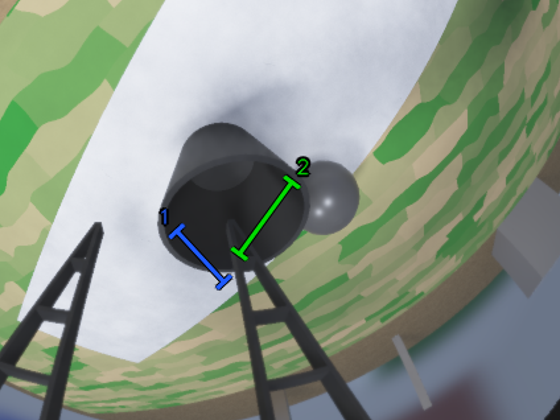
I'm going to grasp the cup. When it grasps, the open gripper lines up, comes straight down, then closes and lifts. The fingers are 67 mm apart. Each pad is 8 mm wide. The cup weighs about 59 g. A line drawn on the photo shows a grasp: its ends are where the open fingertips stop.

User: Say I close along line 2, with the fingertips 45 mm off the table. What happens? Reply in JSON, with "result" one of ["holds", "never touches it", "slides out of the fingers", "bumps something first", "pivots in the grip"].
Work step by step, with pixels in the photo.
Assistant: Open fingertips: (239, 253) and (291, 182)
Way in: a finger hits the cup at (303, 205).
Answer: {"result": "bumps something first"}
